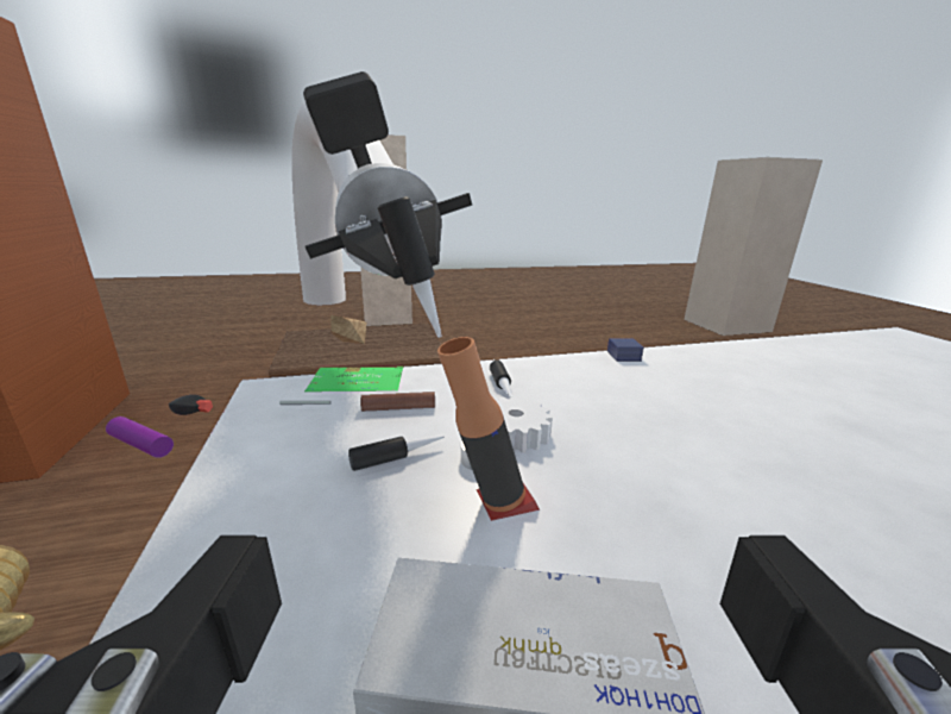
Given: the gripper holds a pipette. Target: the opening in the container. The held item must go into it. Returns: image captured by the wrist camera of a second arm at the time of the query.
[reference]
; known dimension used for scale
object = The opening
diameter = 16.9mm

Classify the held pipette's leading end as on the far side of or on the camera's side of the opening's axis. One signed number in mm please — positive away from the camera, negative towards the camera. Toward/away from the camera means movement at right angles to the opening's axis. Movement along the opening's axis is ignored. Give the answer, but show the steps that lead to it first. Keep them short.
Leading end at (439, 336), opening at (455, 345)
Gap along the axis ≈ 4.7 mm
Pushed straight in, it lands at (442, 344)
Its miss has a component of 4.7 px away from the camera
Scale that way ≈ 0.79 px/mm
Offset = 4.7 / 0.79 = 5.9 mm
Answer: 5.9

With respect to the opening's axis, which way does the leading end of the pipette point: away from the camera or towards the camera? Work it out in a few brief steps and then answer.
If it were straight, the pipette would be seen about 68° from end-on
It's seen about 74° from end-on
Its tail end leans 74 - 68 = 6° away from the camera, so its leading end points towards the camera
Answer: Towards

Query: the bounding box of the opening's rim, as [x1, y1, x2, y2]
[439, 337, 471, 354]

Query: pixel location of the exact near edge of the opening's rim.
(457, 352)

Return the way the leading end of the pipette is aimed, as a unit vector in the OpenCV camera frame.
[0.29, 0.90, 0.34]

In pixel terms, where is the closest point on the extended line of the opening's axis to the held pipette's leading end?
(452, 337)
